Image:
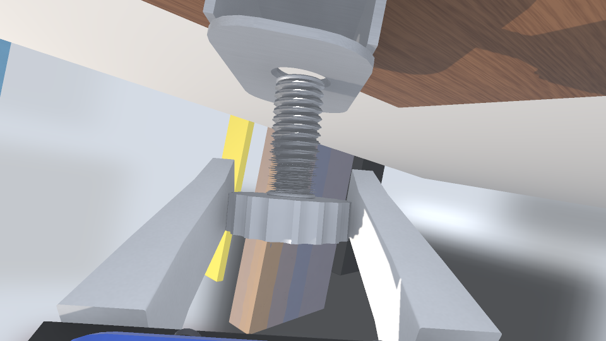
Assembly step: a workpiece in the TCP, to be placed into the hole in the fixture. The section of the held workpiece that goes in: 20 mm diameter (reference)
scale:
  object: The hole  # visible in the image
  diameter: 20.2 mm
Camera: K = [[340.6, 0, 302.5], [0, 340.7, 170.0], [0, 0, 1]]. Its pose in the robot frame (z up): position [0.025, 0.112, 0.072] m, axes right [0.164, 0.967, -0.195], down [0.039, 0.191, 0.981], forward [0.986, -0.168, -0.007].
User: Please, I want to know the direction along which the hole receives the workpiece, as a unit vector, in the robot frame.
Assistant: [0.00, 0.00, -1.00]
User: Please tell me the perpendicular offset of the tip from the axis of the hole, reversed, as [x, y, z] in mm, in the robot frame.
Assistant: [0.0, 0.0, 0.0]
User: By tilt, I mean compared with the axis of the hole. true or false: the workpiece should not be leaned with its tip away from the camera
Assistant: true
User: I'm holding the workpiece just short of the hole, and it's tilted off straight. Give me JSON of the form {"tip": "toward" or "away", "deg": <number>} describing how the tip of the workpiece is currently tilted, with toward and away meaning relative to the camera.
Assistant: {"tip": "away", "deg": 2}
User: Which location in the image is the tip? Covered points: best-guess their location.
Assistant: x=300, y=81
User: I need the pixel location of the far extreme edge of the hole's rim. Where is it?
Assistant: x=299, y=84
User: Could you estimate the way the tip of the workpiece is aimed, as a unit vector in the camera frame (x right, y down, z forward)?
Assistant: [0.08, -1.00, 0.03]
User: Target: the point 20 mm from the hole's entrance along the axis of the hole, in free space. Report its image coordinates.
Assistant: x=291, y=127
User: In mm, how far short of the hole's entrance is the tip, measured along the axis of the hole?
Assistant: 1 mm
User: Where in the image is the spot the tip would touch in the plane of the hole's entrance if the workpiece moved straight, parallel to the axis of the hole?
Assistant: x=300, y=78
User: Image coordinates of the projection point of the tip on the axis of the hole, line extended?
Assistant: x=300, y=81
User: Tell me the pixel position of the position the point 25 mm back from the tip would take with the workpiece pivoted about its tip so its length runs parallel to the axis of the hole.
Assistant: x=288, y=143
